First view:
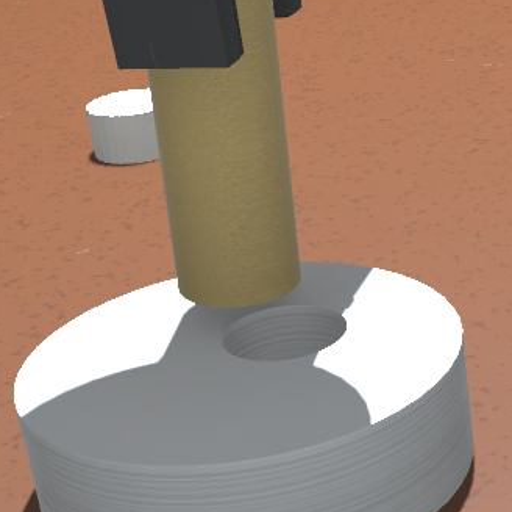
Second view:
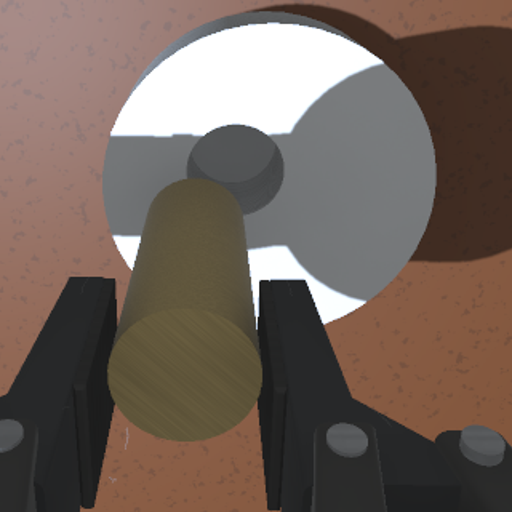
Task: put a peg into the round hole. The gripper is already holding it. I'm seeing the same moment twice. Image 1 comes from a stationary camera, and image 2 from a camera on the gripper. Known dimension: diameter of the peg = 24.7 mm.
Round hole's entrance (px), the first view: x=284, y=332
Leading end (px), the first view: x=240, y=281
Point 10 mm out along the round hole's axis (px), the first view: x=277, y=286
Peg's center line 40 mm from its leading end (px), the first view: x=217, y=92
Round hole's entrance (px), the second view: x=235, y=171
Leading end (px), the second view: x=195, y=224
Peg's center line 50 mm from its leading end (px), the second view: x=187, y=332
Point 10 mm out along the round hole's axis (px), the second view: x=236, y=185
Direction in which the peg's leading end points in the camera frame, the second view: [0.01, -0.29, 0.96]
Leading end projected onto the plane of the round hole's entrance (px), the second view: x=195, y=214
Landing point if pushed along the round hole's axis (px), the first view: x=244, y=308

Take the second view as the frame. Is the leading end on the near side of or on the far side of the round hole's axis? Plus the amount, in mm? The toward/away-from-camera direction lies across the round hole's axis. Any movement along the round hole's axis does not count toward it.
Far side, 12 mm

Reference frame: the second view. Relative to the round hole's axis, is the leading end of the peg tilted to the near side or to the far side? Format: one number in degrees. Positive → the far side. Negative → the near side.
2

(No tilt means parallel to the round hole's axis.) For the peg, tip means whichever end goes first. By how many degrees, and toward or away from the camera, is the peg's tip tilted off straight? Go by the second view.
2 degrees, away from the camera.

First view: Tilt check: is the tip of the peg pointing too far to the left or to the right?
left

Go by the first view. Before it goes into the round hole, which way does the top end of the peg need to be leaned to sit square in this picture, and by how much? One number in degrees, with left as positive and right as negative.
2°

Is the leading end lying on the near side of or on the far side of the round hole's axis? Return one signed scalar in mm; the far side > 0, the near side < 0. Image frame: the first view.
14
